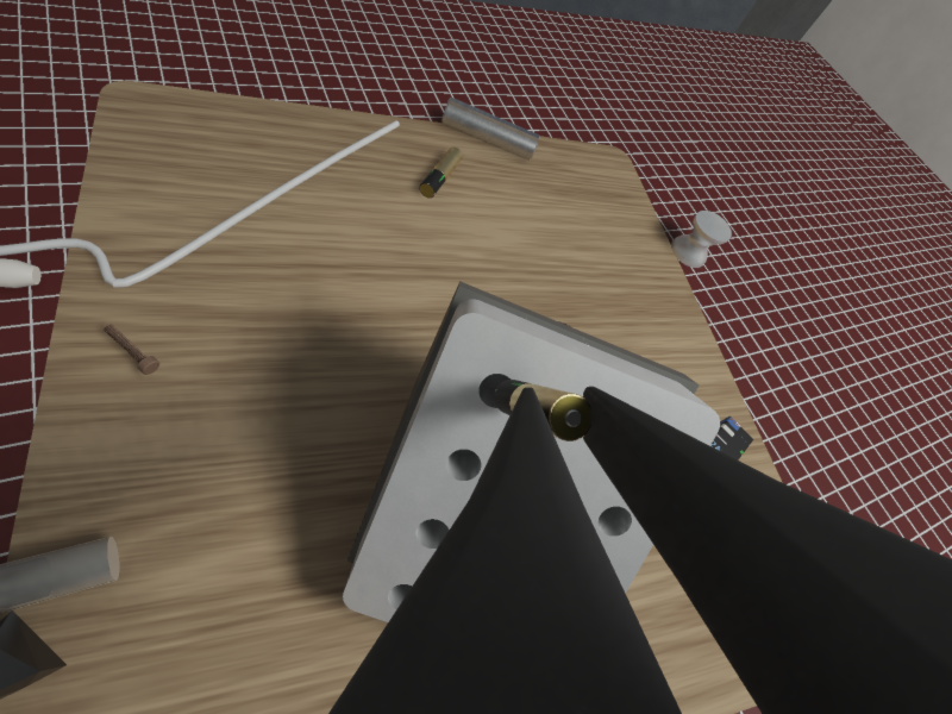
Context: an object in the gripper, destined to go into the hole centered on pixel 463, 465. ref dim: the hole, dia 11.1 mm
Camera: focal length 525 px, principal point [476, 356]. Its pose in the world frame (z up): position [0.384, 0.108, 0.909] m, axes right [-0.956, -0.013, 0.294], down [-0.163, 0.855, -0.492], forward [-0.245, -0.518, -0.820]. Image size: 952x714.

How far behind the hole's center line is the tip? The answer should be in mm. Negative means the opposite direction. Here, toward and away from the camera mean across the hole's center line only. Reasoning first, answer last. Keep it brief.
Tip at [510, 396], hole at [463, 465]
Gap along the axis ≈ 3.5 mm
Pushed straight in, it lands at [509, 393]
Its miss has a component of 68.2 px toward the viewer
Scale that way ≈ 3.01 px/mm
Offset = 68.2 / 3.01 = 22.7 mm
Answer: -22.7
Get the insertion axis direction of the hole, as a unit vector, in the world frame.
[-0.18, -0.72, -0.67]
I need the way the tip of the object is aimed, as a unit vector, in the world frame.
[-0.01, -0.52, -0.85]
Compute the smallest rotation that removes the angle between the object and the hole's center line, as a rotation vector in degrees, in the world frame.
[-15, 9, -5]
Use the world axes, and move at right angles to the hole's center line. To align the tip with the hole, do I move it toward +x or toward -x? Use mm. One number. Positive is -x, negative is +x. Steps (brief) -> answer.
Move to the right ≈ -16.0 mm, along [-0.94, -0.08, 0.34]
Move away from the viewer ≈ 22.7 mm, along [-0.30, 0.69, -0.66]
x: -16.0 × -0.94 + 22.7 × -0.3 = 8.2 mm
Answer: -8.2
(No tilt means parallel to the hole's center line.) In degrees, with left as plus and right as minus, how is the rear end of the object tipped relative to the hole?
-14°
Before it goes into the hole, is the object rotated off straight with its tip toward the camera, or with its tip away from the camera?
It's rotated with its tip away from the camera.
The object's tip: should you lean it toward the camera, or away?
toward
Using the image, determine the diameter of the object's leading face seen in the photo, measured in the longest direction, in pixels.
34 px
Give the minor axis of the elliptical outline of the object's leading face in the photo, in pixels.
32 px
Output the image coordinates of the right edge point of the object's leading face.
[526, 394]
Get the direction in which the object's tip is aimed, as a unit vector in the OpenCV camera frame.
[-0.23, -0.03, 0.97]
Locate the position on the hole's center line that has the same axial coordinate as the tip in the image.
[463, 470]
